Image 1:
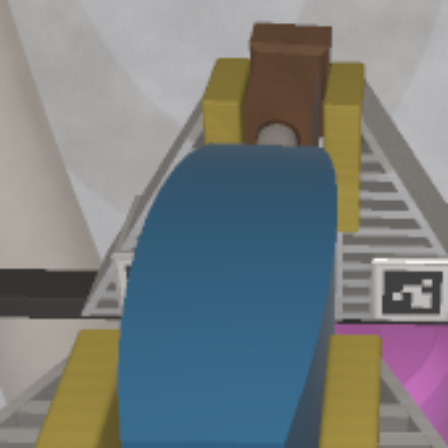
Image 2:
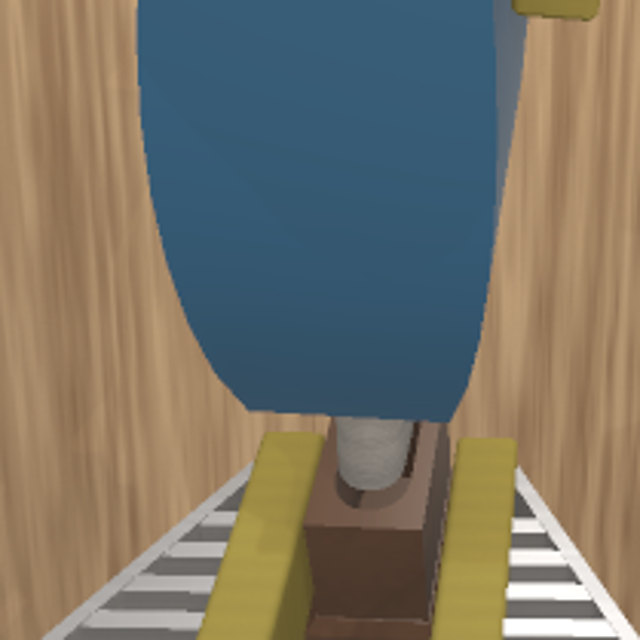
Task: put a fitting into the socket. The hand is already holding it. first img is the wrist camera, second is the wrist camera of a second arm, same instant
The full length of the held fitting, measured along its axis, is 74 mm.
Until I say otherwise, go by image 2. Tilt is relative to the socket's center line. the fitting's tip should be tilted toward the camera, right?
no

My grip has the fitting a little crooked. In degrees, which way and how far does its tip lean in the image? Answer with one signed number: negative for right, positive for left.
2.7°
